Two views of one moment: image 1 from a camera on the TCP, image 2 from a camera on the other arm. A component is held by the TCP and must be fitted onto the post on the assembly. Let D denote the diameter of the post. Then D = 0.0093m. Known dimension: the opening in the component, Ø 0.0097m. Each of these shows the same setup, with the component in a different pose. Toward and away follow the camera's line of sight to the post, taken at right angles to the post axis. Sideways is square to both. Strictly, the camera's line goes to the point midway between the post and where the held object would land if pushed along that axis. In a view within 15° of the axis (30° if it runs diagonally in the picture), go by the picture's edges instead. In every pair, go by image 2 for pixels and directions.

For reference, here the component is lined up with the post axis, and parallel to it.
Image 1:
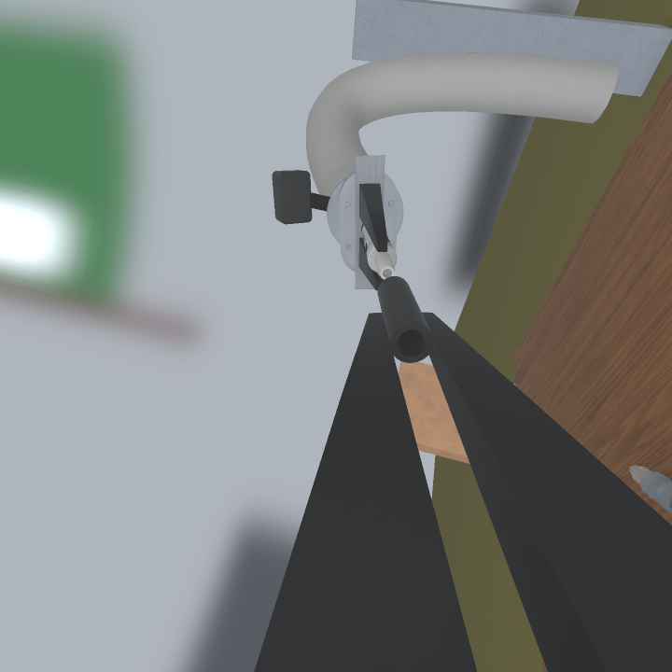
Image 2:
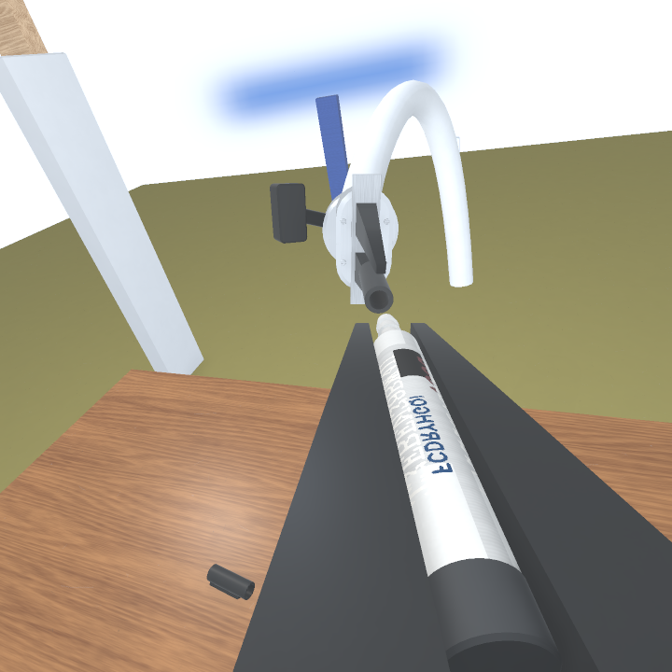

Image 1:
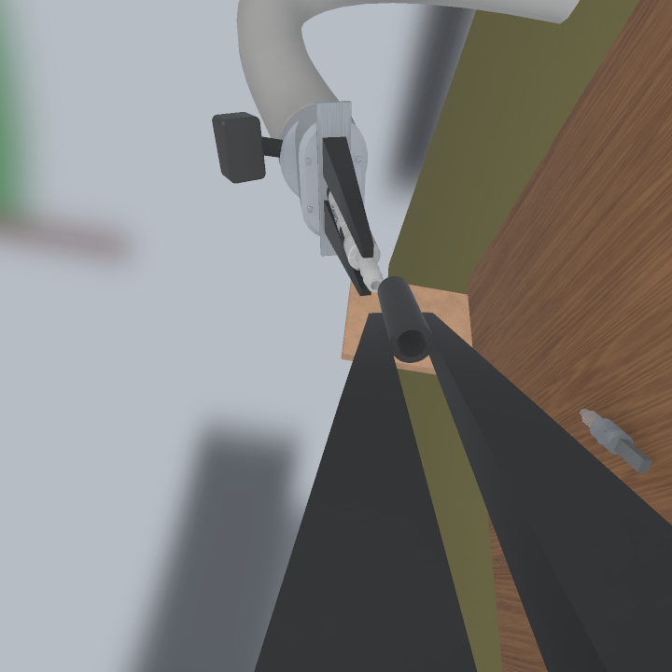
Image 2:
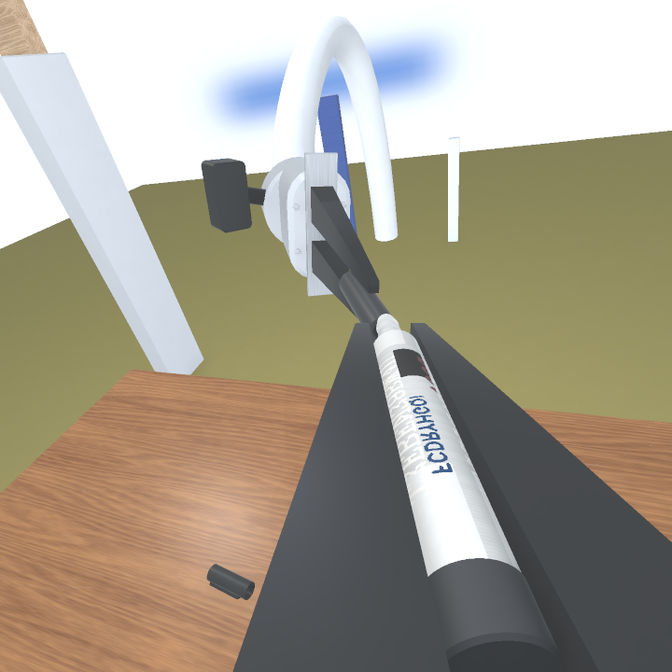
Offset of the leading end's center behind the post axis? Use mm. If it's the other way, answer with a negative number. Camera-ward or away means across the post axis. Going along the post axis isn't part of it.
6.3
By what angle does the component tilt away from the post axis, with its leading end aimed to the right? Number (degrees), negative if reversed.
10
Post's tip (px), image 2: (385, 321)
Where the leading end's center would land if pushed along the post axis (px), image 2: (384, 336)

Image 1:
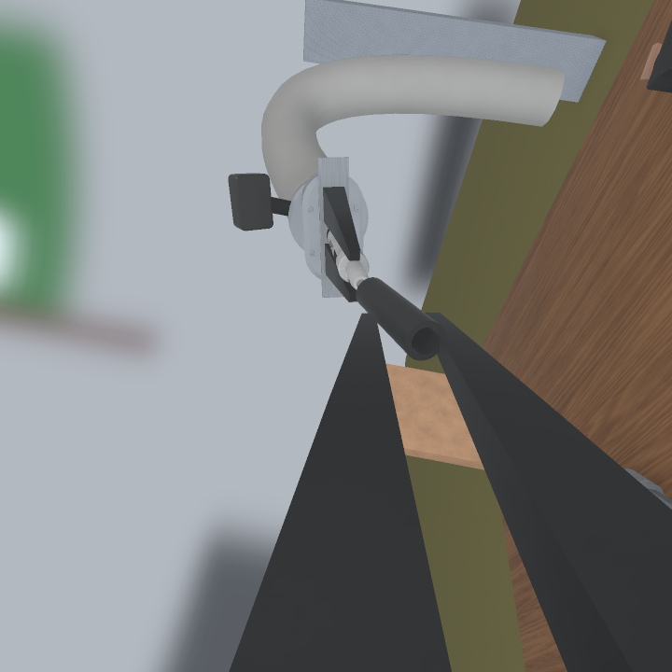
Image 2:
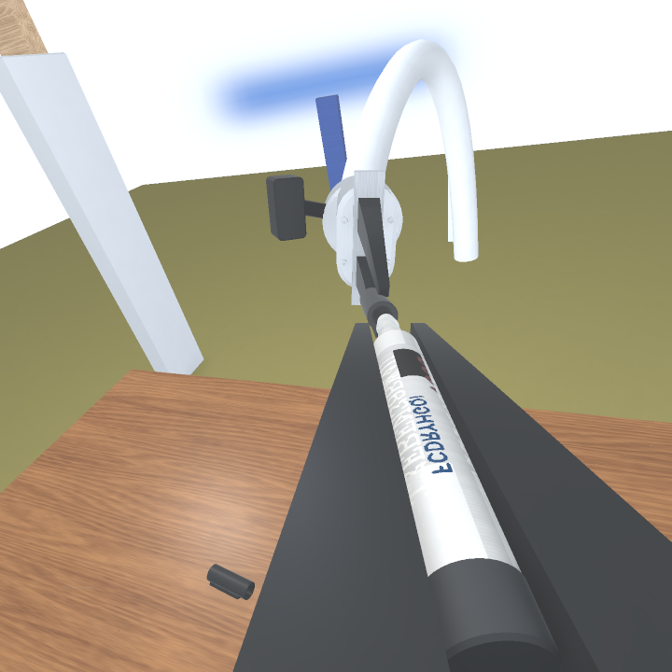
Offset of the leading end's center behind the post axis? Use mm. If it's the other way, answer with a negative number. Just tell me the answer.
2.4
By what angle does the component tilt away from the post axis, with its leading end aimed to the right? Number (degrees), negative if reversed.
4
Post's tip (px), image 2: (385, 321)
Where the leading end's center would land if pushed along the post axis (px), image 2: (386, 327)

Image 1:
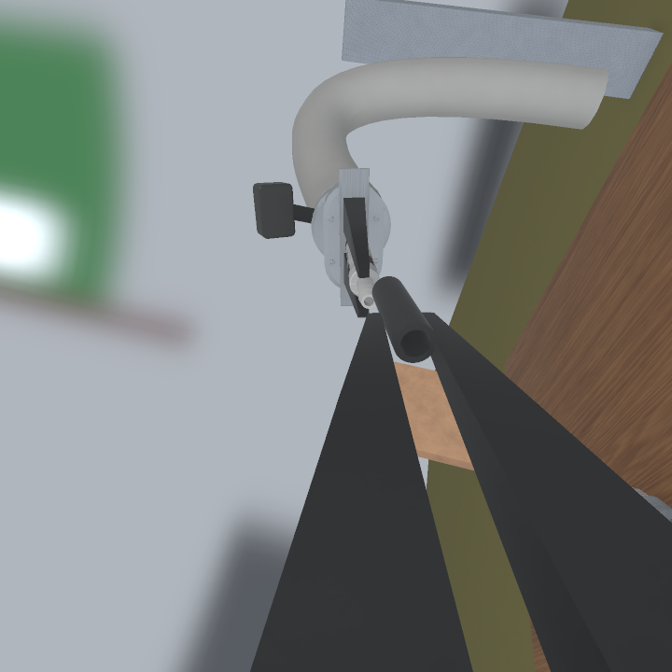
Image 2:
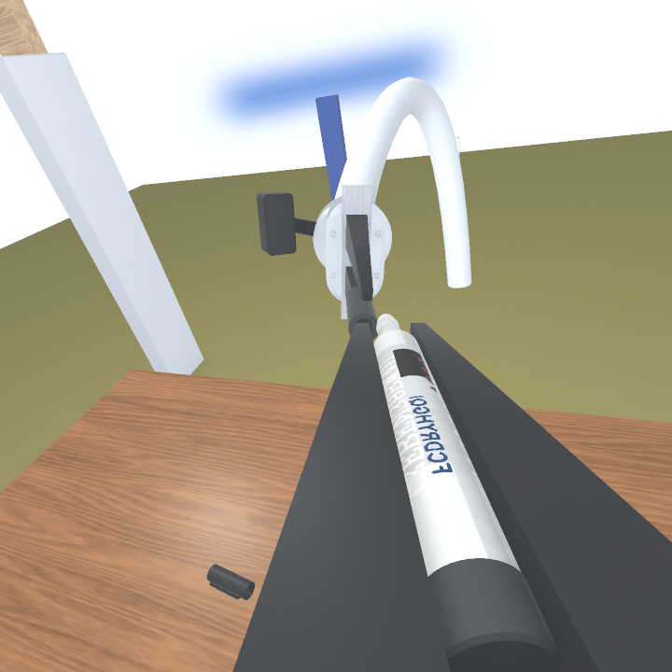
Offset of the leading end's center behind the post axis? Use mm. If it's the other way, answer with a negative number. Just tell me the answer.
5.1
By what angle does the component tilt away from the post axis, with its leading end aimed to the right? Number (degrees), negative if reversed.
1
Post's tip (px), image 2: (385, 321)
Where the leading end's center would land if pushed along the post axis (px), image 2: (365, 338)

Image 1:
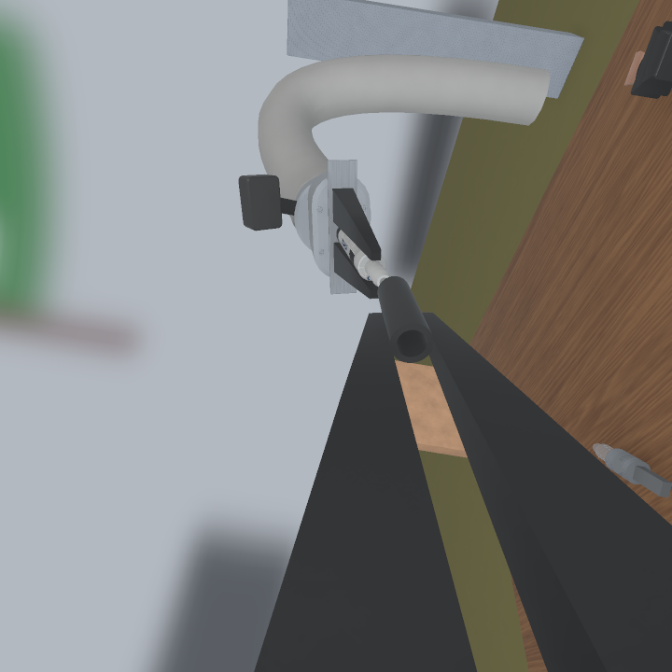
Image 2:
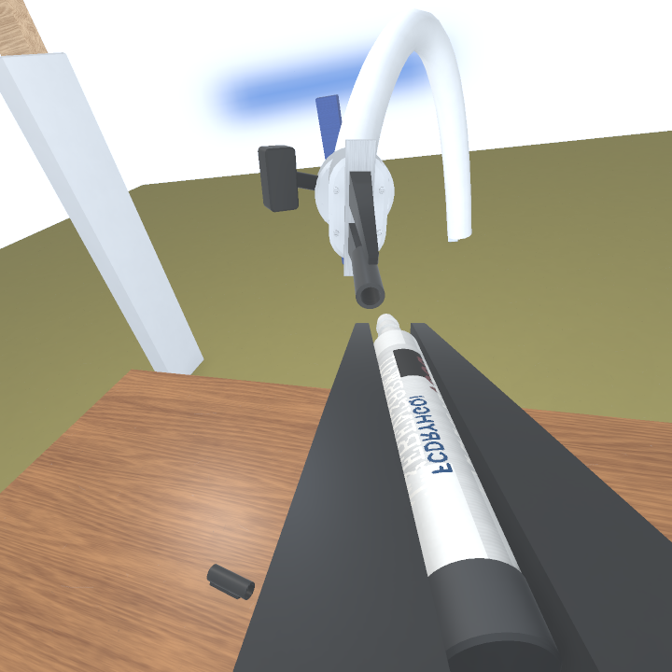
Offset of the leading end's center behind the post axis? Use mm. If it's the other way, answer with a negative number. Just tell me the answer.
-3.6
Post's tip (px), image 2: (385, 321)
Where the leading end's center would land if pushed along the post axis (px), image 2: (375, 316)

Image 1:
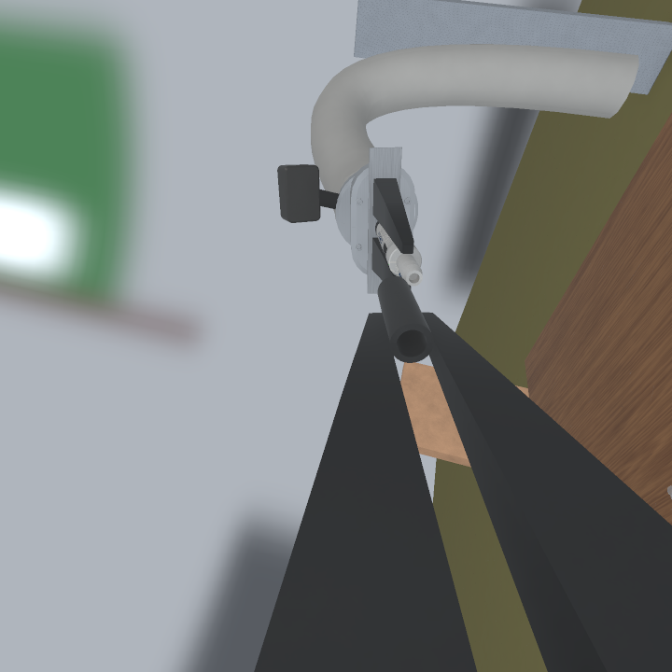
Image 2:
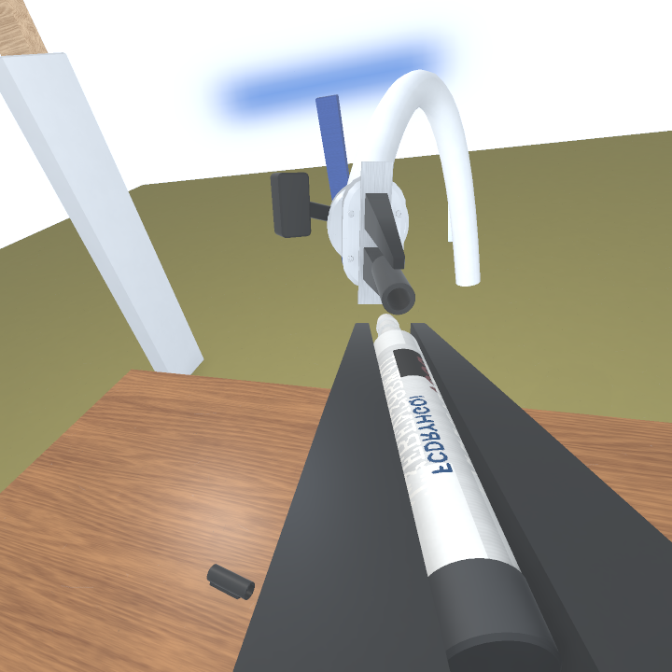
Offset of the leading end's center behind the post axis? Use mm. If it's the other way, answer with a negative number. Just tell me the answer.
-6.5
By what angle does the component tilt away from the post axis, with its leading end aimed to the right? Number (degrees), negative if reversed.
0
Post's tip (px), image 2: (385, 321)
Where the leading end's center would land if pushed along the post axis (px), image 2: (399, 301)
